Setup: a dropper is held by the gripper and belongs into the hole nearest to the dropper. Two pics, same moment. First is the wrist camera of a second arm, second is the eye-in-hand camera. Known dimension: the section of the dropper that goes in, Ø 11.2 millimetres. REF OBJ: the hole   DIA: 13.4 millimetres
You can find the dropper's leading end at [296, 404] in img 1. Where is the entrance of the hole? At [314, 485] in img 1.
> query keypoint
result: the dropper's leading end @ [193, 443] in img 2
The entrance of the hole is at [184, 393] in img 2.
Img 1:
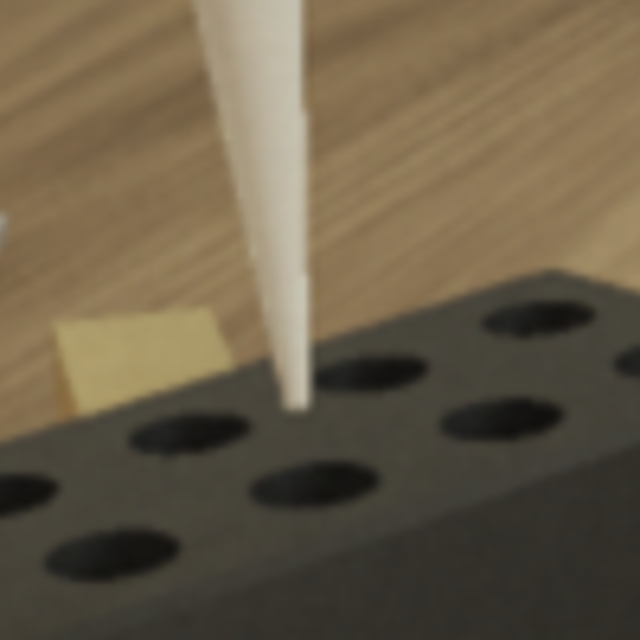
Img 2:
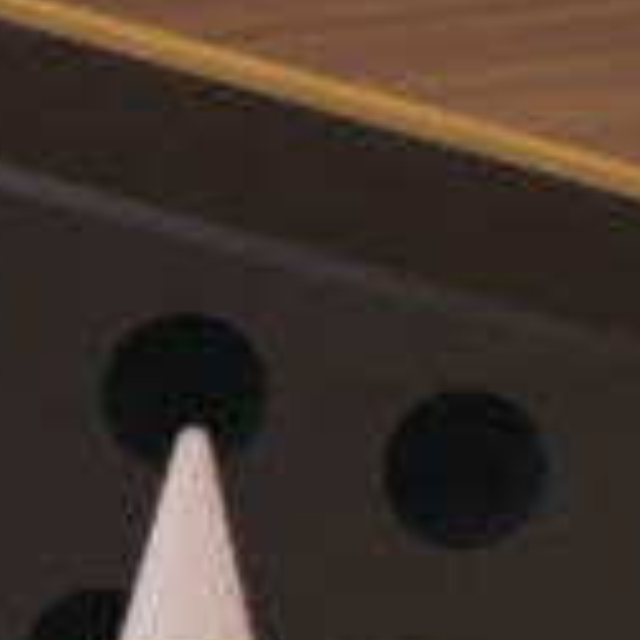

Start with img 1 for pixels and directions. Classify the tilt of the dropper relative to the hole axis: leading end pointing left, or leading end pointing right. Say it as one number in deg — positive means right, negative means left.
0
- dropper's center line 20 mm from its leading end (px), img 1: [273, 208]
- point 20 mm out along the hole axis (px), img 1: [291, 293]
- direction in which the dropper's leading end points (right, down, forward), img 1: [0.12, 0.95, 0.27]
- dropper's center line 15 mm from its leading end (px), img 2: [190, 535]
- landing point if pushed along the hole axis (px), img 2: [194, 397]
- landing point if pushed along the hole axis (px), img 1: [306, 487]
